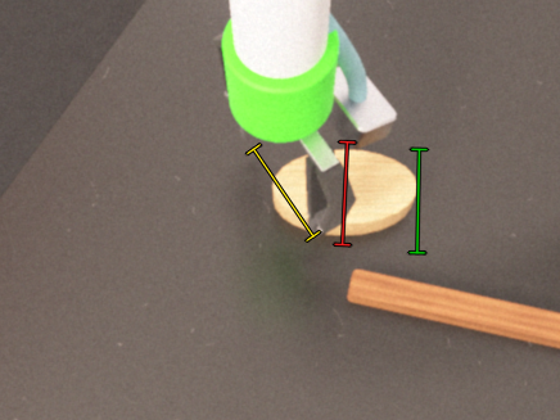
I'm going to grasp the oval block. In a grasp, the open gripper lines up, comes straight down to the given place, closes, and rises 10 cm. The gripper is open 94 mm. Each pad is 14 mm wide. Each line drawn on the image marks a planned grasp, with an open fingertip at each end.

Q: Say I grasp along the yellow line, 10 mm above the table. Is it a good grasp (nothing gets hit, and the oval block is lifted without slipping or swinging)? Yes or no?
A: No
